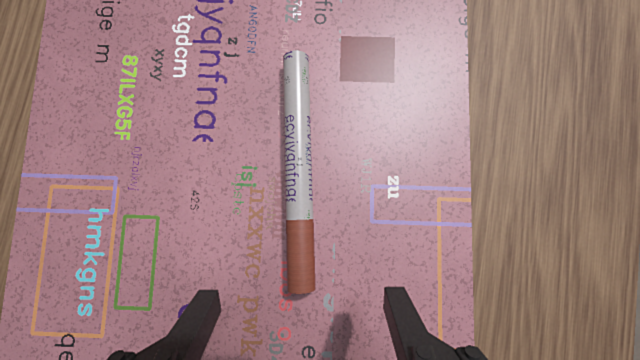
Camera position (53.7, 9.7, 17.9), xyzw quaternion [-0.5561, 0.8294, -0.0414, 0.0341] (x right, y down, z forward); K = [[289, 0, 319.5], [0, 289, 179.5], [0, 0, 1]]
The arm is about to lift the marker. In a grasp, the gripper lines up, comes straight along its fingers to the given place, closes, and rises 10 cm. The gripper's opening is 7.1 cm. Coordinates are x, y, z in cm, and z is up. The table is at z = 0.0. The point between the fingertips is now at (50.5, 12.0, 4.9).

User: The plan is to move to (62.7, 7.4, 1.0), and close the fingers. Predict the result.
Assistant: It's held firmly, and lifts cleanly.

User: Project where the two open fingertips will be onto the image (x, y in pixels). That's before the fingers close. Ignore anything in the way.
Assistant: (244, 61) and (359, 59)

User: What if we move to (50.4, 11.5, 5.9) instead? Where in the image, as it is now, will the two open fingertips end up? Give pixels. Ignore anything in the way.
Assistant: (223, 304) and (400, 301)

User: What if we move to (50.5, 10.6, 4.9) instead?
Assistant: (250, 288) and (413, 285)

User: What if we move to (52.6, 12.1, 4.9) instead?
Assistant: (201, 255) and (362, 253)

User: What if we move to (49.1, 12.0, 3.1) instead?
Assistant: (242, 315) and (387, 313)
